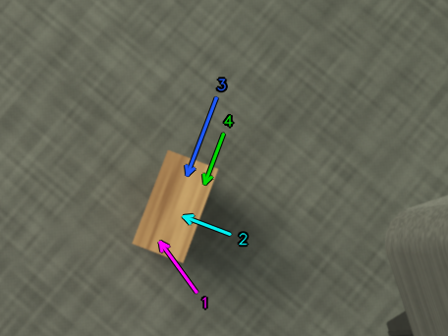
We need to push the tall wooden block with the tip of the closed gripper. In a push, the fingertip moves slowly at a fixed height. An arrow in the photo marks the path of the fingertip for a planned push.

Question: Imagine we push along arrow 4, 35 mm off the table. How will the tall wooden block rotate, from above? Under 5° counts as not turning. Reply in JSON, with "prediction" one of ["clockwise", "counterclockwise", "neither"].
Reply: {"prediction": "clockwise"}

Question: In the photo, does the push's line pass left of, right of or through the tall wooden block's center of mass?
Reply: Right of it

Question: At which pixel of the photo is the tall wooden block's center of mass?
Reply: (173, 210)

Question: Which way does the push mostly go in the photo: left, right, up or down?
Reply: down

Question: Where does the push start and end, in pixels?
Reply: From (223, 134) to (204, 183)
